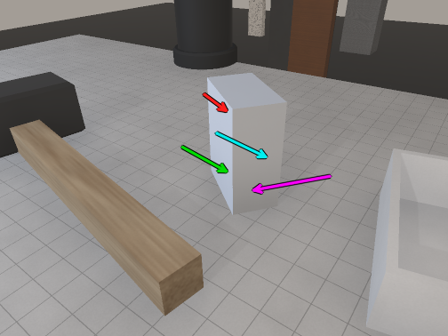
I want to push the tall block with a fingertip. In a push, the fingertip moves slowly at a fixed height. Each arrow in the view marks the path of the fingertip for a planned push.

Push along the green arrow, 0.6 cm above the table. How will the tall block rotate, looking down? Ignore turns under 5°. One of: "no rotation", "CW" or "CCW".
no rotation
